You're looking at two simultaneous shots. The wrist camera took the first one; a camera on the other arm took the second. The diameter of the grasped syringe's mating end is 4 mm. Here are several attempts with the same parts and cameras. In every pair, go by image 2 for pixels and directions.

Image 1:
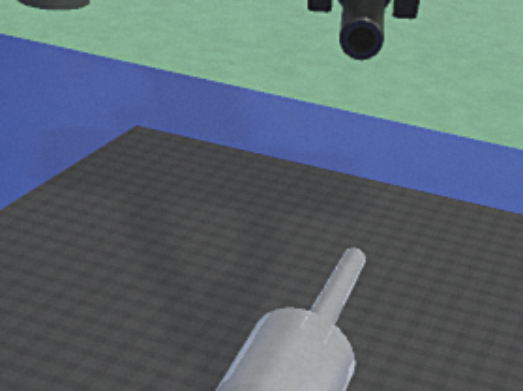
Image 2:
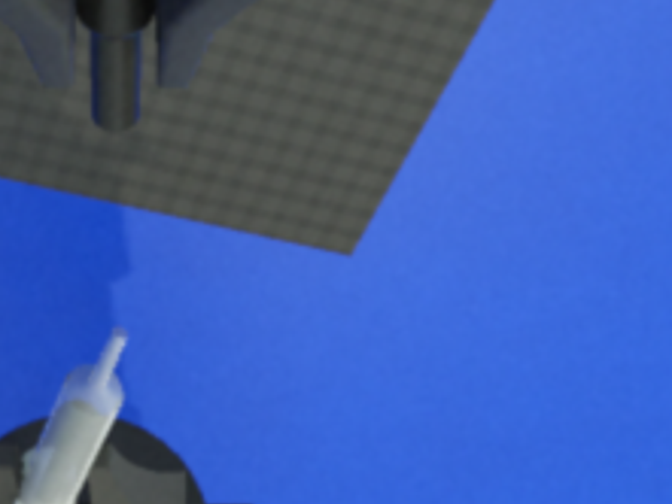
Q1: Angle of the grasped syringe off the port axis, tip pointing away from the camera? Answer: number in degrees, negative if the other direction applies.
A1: +2.5

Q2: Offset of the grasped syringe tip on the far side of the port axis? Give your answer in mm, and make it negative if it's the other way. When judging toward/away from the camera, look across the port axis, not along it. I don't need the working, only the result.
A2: +0.3

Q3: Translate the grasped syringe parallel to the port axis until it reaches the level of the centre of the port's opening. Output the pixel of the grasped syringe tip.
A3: [121, 115]

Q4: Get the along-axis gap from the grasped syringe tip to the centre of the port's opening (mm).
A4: 67.4

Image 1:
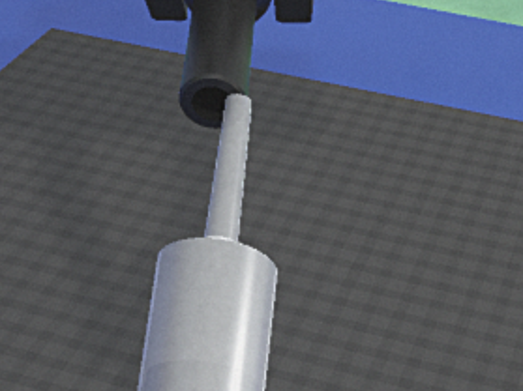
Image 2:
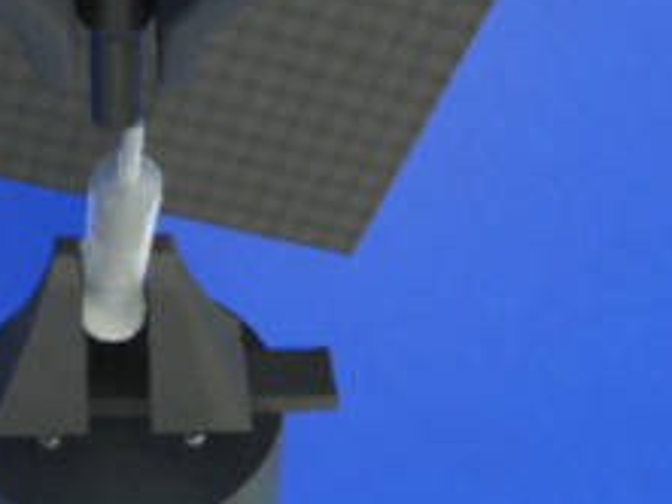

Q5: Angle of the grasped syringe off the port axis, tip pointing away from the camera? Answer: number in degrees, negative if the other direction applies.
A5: -14.6

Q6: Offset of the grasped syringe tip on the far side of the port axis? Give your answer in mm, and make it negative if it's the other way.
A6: -0.8

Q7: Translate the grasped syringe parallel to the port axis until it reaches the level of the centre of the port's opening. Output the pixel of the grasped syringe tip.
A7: [134, 119]

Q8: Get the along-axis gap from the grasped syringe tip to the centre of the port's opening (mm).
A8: 0.6

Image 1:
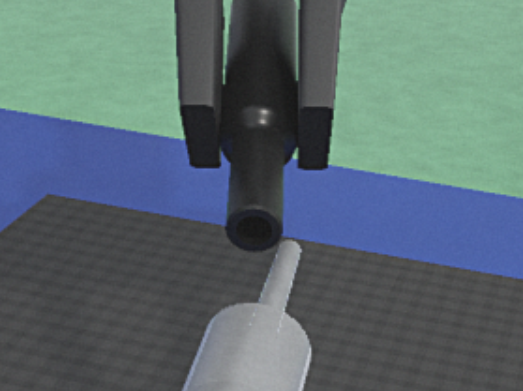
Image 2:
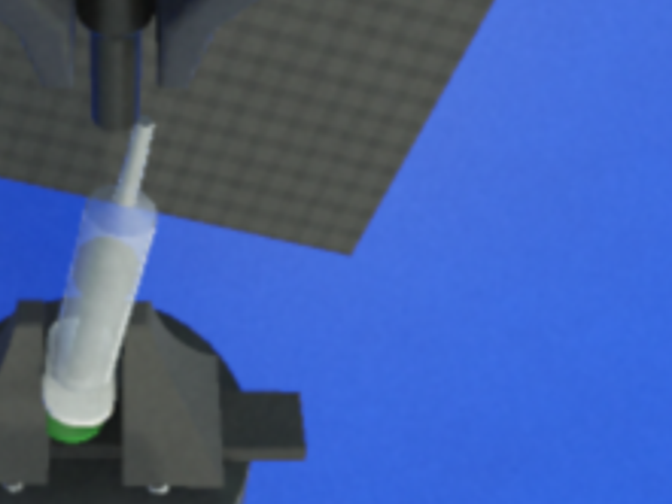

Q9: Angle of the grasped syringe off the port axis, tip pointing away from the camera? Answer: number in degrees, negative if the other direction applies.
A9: +4.4

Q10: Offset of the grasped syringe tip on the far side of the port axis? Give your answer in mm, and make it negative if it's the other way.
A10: +1.4

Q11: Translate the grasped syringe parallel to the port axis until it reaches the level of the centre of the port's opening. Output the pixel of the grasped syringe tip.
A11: [145, 110]

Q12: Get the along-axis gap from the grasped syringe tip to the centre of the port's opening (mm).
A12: 2.7

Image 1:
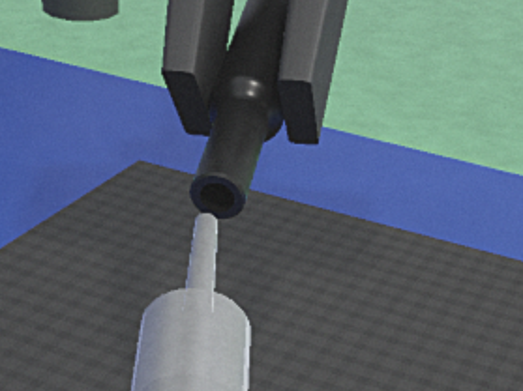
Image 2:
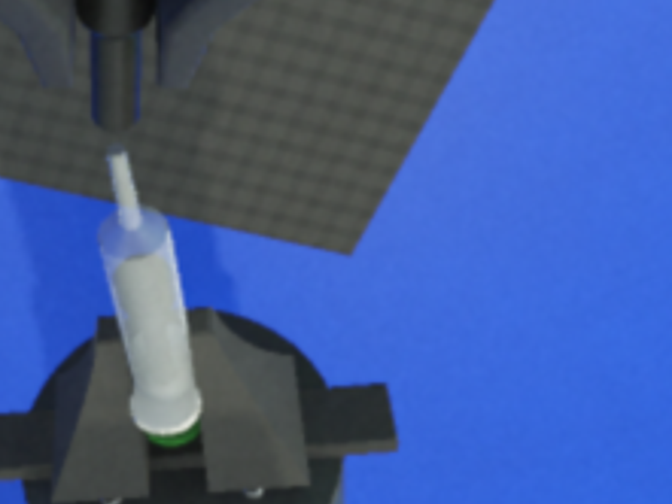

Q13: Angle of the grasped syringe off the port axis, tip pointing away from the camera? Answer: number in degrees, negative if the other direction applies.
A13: +0.9

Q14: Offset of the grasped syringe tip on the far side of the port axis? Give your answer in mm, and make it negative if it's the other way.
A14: -1.2

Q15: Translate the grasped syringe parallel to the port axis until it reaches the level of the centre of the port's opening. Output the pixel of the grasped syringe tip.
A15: [115, 120]

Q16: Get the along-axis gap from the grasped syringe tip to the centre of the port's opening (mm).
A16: 7.6

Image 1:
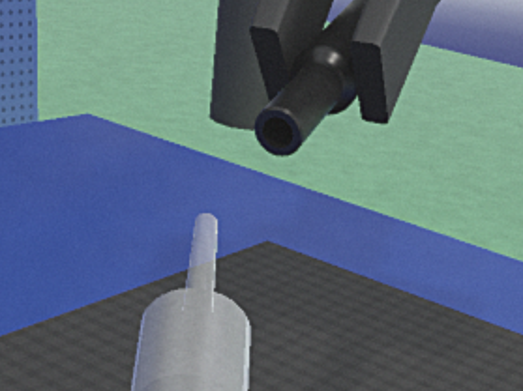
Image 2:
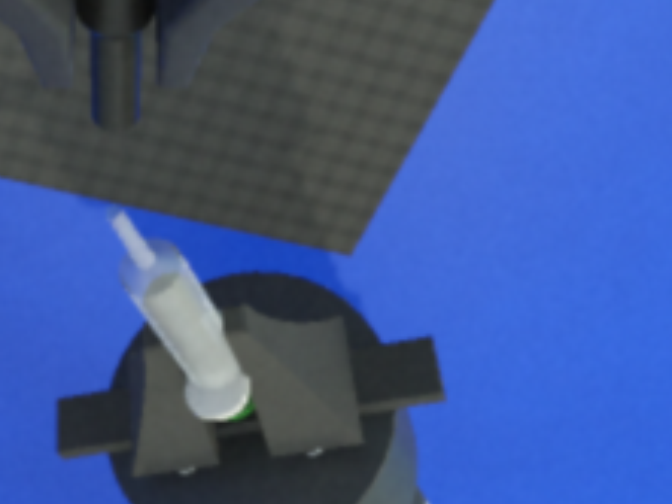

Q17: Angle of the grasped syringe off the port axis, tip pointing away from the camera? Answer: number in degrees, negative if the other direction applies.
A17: -8.1

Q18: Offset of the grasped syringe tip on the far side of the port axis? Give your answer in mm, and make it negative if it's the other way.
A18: +1.9

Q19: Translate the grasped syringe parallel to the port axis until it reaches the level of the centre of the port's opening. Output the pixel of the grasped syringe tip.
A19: [113, 108]

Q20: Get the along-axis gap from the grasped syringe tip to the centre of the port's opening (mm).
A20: 28.7

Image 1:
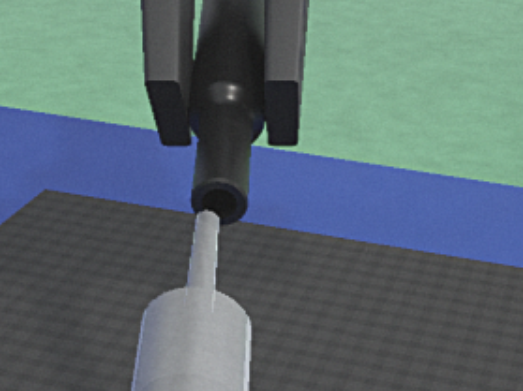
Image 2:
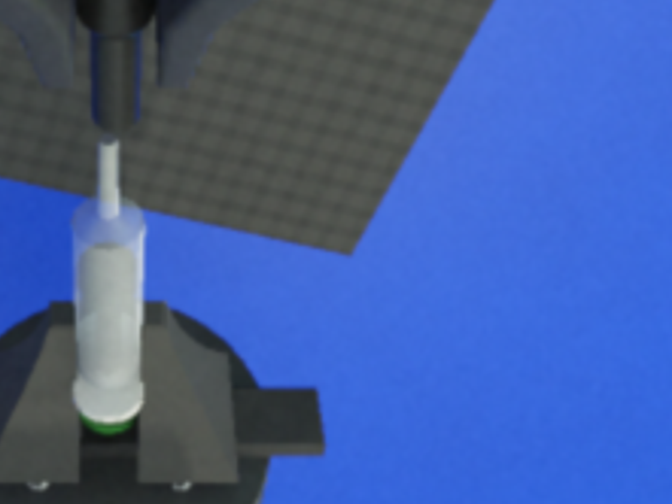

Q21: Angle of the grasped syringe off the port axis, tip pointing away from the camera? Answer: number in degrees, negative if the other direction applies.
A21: -0.4

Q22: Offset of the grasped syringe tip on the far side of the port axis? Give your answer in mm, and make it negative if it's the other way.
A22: -0.8

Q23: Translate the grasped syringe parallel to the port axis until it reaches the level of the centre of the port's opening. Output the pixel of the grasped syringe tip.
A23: [107, 119]

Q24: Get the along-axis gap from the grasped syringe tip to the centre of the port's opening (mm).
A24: 5.1
